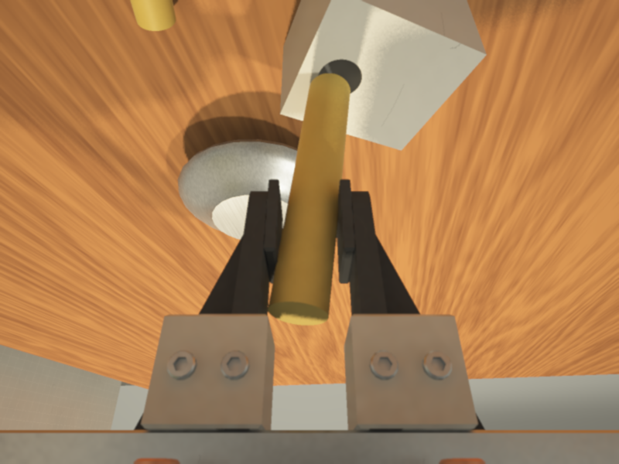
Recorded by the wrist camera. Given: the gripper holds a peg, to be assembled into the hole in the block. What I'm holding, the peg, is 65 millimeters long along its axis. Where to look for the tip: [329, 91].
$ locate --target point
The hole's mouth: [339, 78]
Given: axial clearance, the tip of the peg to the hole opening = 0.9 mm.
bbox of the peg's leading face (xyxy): [308, 73, 350, 108]
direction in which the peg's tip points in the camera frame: [0.12, -0.83, 0.54]
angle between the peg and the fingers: 6.8 degrees
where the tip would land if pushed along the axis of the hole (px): [329, 89]
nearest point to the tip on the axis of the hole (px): [340, 81]
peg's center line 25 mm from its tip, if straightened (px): [332, 161]
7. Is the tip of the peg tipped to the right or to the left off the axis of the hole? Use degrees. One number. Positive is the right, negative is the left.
6.7
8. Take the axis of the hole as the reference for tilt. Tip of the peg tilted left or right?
Right
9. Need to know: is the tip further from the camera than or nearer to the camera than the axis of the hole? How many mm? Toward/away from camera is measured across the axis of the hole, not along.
3.2 mm further
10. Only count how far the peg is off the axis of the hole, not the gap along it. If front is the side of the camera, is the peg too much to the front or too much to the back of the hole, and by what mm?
Too much to the back, 3.2 mm.
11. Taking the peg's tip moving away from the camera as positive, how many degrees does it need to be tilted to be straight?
-3.3°
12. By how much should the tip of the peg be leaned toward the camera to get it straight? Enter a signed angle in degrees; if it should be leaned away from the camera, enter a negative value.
3.3°
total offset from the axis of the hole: 4.4 mm
